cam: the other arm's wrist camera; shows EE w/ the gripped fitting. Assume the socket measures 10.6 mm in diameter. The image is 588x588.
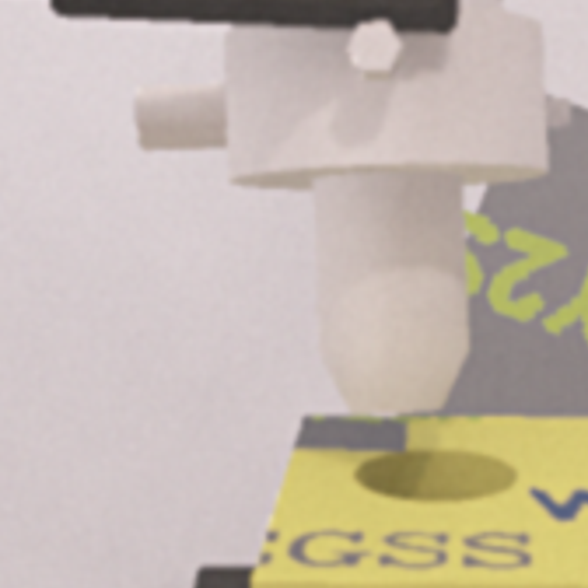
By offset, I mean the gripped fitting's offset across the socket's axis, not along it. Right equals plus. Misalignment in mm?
-3 mm
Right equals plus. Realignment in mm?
3 mm
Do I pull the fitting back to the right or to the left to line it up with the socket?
right
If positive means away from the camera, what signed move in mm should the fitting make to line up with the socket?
-2 mm
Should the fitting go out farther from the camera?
No
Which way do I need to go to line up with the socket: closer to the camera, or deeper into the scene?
Closer to the camera.
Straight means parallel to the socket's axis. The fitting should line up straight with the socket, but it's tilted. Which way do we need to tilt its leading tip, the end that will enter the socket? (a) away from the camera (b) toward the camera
a
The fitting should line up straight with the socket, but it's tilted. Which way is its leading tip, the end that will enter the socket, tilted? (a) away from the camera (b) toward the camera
b
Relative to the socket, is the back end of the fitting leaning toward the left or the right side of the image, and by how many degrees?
Toward the left side, 2 degrees
